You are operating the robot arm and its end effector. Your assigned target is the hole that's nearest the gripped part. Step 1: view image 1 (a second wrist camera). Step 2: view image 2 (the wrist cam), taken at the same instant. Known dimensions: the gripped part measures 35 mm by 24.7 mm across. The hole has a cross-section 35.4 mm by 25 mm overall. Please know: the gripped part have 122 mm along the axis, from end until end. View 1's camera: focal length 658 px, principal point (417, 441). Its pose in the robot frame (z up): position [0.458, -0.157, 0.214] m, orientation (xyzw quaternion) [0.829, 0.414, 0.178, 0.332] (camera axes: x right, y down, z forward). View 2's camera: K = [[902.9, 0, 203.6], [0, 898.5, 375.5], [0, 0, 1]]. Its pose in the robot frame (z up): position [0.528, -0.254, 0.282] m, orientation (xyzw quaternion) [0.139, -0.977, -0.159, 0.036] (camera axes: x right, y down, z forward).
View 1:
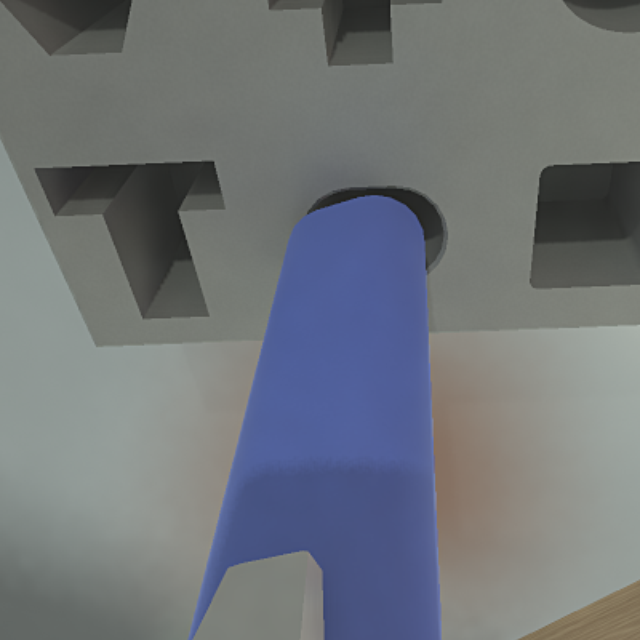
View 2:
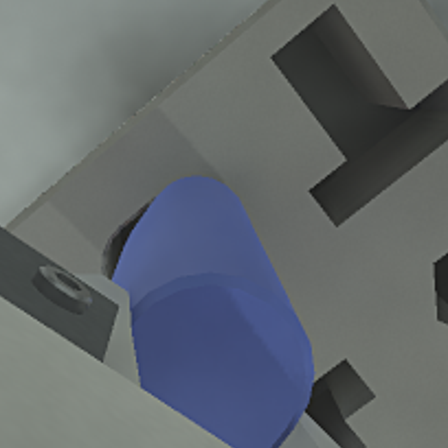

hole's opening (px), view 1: (375, 238)
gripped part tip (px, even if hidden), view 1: (356, 246)
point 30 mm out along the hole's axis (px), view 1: (371, 302)
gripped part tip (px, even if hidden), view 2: (184, 243)
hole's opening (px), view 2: (170, 253)
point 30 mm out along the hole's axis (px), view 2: (169, 279)
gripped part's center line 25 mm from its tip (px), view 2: (184, 261)
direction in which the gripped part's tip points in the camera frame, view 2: [-0.02, -0.31, 0.95]
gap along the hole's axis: 3.0 mm
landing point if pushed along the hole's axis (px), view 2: (184, 241)
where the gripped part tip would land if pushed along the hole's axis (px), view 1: (357, 240)
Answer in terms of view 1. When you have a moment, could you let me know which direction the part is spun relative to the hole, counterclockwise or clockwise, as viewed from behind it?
Counterclockwise
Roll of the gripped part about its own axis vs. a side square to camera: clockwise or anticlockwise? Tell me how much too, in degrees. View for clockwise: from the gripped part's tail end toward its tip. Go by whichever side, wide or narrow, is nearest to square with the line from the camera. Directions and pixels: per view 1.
25.9° anticlockwise
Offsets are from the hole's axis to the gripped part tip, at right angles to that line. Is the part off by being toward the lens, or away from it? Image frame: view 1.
Away from the lens, 1.1 mm.
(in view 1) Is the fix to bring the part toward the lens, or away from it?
Toward the lens, 1.1 mm.
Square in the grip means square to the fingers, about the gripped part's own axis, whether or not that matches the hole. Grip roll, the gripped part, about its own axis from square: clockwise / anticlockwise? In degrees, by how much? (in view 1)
0.7° clockwise
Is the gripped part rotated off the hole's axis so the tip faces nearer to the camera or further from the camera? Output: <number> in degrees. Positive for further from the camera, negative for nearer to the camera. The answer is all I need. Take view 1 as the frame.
-1.0
